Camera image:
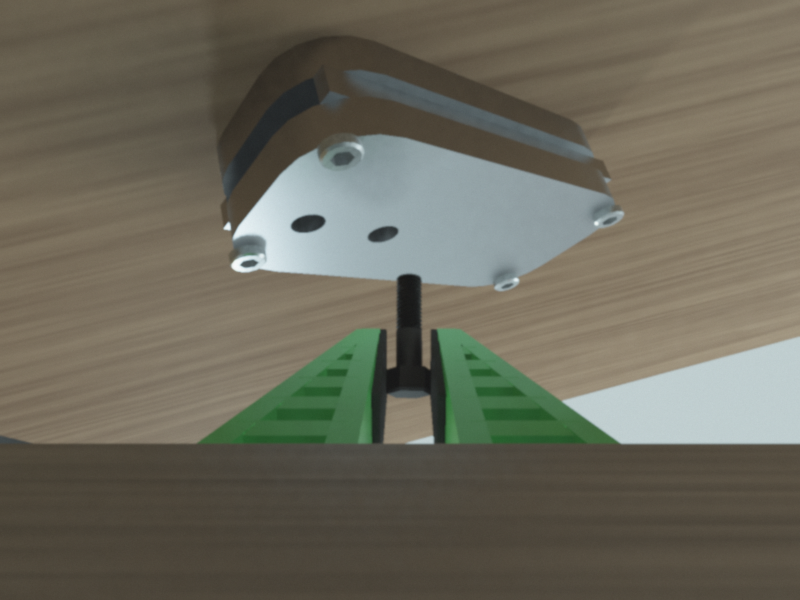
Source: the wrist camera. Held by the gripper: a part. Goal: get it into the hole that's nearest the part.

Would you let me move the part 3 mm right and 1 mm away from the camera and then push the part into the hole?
Not yet. That move goes the wrong way. Swing the part's rear end 15 degrees right, pivoting on its tip. Move the part 3 mm left and 1 mm away from the camera. Then push it straight in.
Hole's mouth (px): (383, 234)
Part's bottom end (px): (409, 278)
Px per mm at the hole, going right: 5.0
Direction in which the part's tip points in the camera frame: [0.00, -0.94, 0.35]
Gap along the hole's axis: 11 mm
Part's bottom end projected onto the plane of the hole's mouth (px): (395, 229)
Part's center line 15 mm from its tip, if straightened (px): (429, 350)
